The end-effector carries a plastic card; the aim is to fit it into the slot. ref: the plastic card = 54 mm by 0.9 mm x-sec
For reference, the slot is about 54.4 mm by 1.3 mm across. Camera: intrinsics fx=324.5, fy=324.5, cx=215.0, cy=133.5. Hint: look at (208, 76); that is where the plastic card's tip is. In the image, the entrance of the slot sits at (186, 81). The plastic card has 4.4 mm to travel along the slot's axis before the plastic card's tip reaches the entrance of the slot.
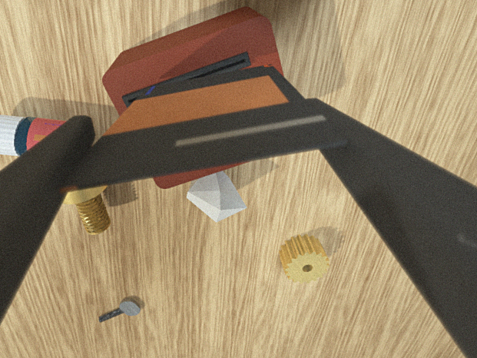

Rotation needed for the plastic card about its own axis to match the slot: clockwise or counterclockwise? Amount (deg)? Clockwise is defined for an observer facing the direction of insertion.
counterclockwise, 8°
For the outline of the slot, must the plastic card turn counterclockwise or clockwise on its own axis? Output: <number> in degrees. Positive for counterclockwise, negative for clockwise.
8
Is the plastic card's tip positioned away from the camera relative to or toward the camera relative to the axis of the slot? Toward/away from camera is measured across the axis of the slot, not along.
toward
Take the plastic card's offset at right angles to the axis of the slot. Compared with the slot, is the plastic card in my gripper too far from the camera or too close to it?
It's too close to the camera.
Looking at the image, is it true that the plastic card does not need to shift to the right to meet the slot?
Yes
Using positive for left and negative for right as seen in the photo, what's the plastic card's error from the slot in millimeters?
-10 mm
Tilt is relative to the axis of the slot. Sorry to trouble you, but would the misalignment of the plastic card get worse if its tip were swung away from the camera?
Yes
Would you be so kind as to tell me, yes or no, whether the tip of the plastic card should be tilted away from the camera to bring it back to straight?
No
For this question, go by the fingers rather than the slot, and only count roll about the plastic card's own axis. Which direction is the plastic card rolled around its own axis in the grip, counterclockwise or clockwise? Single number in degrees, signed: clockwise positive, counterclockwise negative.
-8
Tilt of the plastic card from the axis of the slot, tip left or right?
right
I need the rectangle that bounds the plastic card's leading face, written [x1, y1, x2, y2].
[149, 64, 267, 88]
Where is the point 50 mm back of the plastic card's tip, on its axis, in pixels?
(203, 110)
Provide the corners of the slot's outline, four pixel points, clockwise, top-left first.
(130, 99), (242, 60), (242, 63), (131, 102)
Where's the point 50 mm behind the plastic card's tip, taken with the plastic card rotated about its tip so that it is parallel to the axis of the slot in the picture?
(218, 128)
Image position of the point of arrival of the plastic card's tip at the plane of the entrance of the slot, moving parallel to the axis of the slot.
(207, 73)
